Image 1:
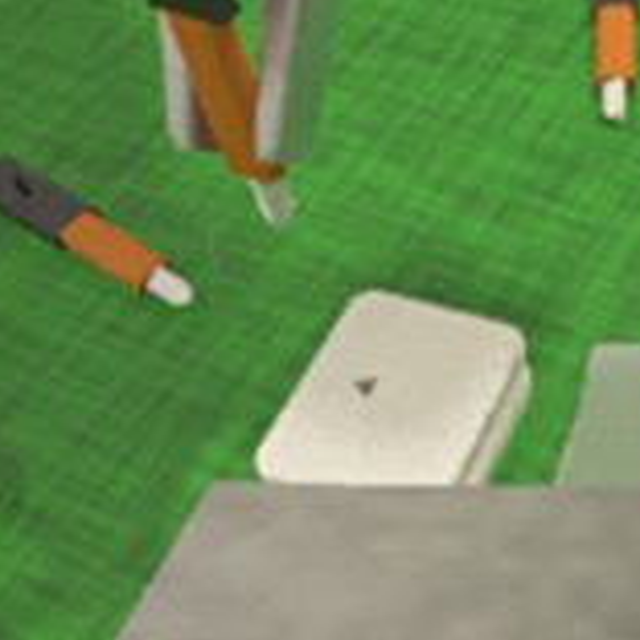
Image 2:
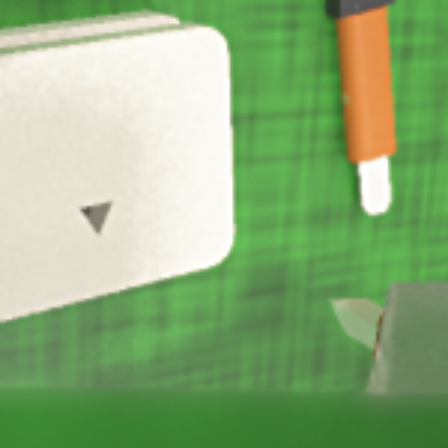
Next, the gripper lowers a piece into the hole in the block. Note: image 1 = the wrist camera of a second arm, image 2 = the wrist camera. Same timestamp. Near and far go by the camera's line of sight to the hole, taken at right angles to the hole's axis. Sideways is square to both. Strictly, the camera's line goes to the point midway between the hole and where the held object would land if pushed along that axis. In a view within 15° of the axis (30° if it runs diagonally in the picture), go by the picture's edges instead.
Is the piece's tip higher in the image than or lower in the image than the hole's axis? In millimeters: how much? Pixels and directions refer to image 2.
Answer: higher, 2.6 mm
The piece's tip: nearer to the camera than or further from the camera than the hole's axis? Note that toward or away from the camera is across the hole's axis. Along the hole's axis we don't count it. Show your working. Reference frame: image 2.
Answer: Image 2: leading end at (338, 305), hole at (97, 215)
Image 1: leading end at (280, 223), hole at (366, 385)
Let g be the gap along the axis, d the offset away from image 2's camera, and s the offset downward in image 2
s ≈ -2.6 mm
In image 2 it looks 28.0 mm out along the axis: 0.56 g + 0.83 d + 0.01 s = 28.0
In image 1 it looks 25.0 mm out along the axis: 0.63 g - 0.19 d + 0.76 s = 25.0
Solving: g = 44.0 mm, d = 4.1 mm
Answer: further
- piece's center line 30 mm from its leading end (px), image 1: (206, 34)
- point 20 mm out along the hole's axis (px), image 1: (338, 310)
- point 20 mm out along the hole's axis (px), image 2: (183, 256)
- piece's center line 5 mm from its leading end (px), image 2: (365, 321)
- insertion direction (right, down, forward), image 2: [-0.67, -0.32, 0.67]
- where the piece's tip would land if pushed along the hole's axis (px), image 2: (128, 208)
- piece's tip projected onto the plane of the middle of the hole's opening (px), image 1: (353, 407)
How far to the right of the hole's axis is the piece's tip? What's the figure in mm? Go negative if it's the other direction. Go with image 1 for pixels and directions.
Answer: -3.2
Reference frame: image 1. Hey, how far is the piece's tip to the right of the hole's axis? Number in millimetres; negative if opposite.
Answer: -3.2
